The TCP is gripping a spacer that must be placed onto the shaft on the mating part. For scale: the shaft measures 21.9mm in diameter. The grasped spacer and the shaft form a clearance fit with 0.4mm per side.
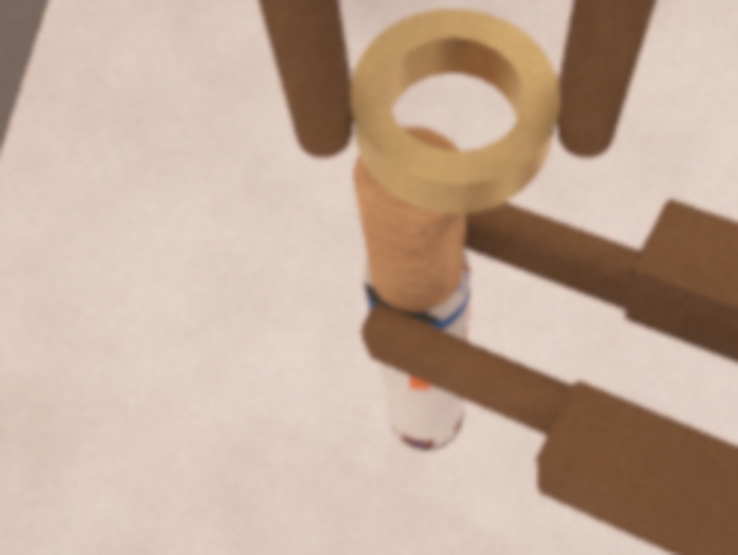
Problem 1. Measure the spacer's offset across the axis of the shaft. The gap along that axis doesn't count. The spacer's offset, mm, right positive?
8.2 mm
